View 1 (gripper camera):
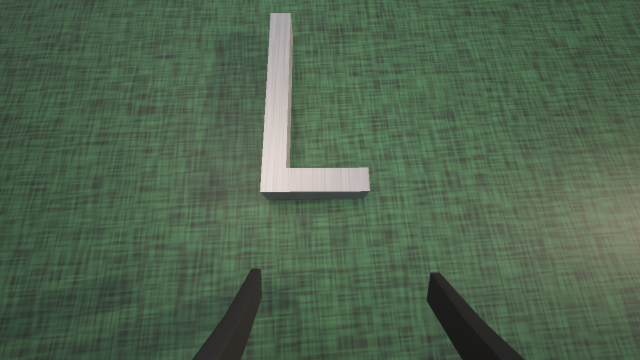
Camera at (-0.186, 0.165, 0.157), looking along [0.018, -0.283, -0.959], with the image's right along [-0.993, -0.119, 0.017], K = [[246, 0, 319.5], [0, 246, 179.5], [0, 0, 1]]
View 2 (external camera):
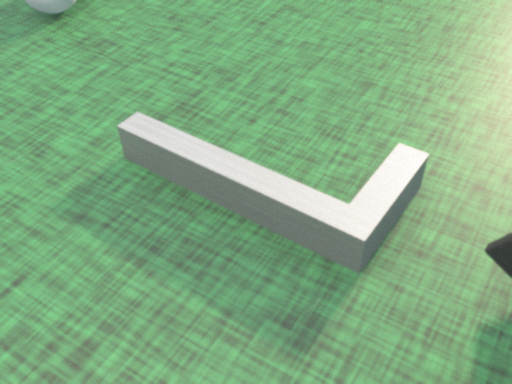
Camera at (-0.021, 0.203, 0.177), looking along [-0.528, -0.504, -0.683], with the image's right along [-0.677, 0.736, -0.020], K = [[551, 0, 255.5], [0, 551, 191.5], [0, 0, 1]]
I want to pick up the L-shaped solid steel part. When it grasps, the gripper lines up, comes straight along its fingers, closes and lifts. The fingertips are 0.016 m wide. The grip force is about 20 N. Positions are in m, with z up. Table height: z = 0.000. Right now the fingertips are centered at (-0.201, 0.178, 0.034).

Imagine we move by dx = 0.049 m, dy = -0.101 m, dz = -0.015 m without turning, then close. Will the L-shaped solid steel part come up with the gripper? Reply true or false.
true
